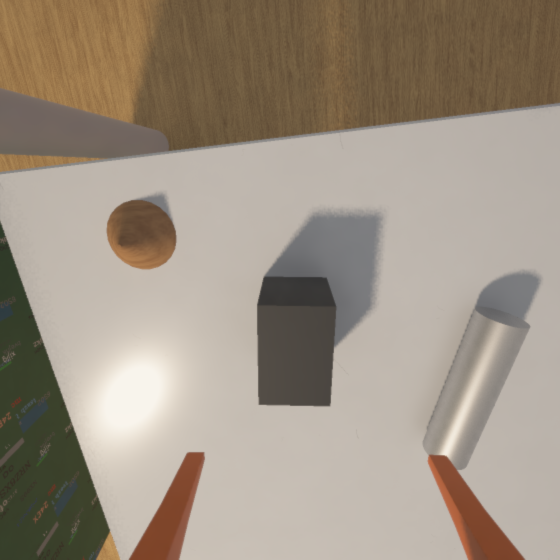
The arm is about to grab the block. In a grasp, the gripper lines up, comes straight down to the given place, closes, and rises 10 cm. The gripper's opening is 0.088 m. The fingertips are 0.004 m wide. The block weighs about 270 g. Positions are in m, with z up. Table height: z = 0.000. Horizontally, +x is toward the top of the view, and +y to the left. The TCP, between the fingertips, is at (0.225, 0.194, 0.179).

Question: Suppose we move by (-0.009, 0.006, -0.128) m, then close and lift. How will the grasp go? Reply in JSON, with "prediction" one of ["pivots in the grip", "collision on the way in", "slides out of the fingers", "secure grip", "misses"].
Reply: {"prediction": "secure grip"}

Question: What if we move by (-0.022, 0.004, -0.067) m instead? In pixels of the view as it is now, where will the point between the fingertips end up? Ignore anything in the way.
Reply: (299, 397)

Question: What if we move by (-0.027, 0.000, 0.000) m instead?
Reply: (313, 508)
